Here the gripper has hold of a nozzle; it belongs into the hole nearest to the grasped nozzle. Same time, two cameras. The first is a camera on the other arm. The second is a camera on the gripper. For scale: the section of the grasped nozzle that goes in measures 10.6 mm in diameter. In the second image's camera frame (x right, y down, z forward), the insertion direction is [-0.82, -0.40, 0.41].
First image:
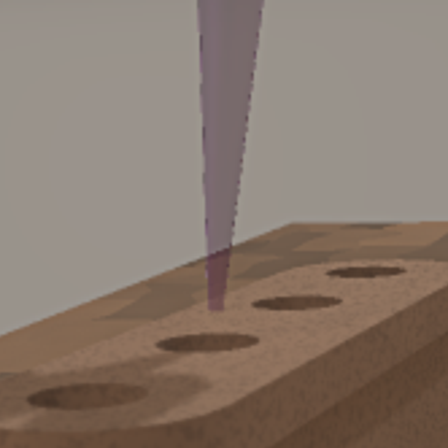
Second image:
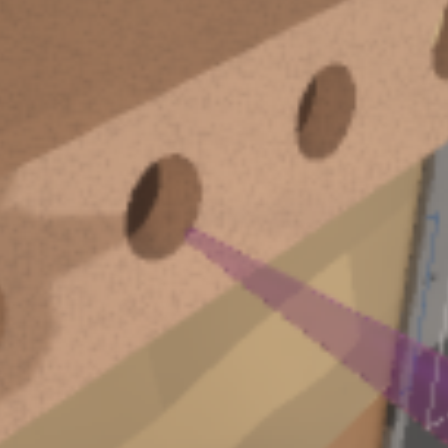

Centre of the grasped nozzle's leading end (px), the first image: (215, 309)
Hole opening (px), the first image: (207, 342)
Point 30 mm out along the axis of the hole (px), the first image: (196, 130)
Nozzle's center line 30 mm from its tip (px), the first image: (225, 97)
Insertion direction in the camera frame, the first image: [0.05, 1.00, 0.06]
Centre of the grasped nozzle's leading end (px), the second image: (189, 234)
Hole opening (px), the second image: (164, 208)
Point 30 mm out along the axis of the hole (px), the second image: (341, 285)
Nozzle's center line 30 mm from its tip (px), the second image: (359, 342)
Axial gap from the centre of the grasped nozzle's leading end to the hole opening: 4.8 mm
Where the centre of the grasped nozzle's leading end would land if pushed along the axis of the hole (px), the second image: (162, 222)
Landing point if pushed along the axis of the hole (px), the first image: (217, 343)
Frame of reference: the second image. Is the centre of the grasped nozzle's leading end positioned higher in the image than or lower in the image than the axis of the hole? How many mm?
Lower, 1.8 mm
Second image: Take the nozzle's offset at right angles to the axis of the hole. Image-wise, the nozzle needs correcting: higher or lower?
Higher
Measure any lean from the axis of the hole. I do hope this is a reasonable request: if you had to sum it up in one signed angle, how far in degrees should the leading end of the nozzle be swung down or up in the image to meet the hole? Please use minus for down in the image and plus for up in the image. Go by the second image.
-7.5°
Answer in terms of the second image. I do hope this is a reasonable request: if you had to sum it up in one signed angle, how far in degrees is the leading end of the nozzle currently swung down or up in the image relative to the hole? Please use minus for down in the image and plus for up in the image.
+7.5°
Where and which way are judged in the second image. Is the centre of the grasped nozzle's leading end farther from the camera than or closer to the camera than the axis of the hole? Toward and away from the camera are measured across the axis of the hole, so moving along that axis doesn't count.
Farther
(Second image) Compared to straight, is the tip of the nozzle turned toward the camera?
Yes
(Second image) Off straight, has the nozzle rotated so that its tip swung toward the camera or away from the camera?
Toward the camera
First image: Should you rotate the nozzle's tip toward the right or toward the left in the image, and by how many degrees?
Toward the right, 5.4°
